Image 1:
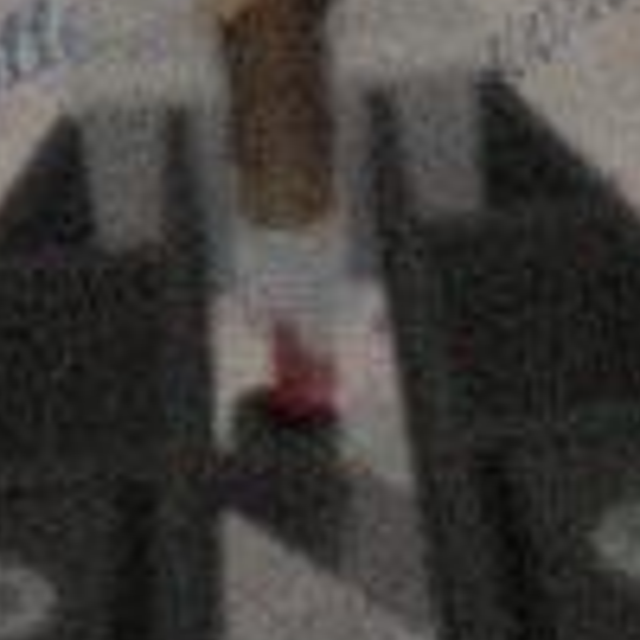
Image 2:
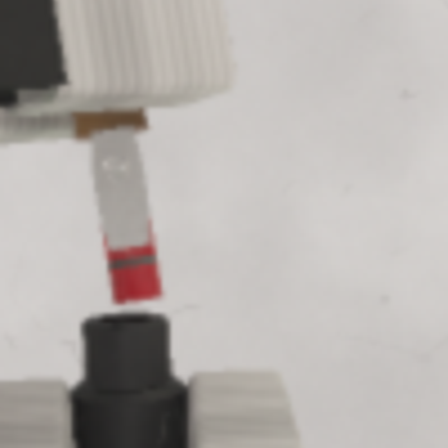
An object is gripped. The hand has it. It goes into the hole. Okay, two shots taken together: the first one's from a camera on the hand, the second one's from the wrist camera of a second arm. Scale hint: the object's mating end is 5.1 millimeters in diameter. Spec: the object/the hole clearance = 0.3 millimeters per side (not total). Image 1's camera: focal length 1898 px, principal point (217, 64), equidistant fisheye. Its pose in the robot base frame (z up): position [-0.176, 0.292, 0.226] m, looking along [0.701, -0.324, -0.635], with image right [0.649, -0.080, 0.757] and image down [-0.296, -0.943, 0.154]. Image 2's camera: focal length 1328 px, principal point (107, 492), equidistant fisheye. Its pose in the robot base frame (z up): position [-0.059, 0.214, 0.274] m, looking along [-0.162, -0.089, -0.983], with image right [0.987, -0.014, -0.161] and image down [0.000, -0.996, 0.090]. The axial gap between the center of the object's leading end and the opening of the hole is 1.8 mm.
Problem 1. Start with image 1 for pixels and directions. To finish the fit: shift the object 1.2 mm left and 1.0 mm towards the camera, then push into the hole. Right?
Not yet. Tilt the object's tail end 10.4° right, pivoting on its tip. Then make that move, and push it straight in.
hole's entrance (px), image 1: (287, 412)
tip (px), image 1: (306, 388)
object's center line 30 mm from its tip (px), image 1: (272, 44)
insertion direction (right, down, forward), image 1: [-0.08, 0.89, 0.45]
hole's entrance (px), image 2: (125, 318)
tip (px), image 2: (138, 301)
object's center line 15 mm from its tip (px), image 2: (115, 153)
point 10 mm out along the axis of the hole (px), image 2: (120, 219)
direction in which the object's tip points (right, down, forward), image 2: [0.15, 0.98, 0.14]
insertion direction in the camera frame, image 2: [0.05, 0.95, 0.29]
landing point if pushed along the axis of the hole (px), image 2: (139, 319)
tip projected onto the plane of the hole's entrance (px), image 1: (304, 407)
